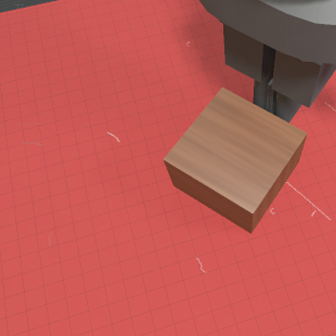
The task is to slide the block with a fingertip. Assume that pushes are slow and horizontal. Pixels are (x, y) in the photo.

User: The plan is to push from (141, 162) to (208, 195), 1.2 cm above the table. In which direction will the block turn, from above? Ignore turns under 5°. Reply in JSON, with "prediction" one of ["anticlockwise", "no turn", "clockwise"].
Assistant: {"prediction": "anticlockwise"}
